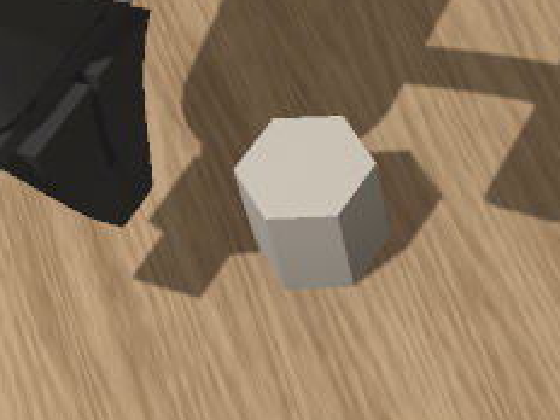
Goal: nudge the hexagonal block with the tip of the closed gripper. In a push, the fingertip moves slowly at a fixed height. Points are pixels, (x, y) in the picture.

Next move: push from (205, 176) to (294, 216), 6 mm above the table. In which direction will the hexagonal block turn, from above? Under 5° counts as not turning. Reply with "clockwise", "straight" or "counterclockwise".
straight
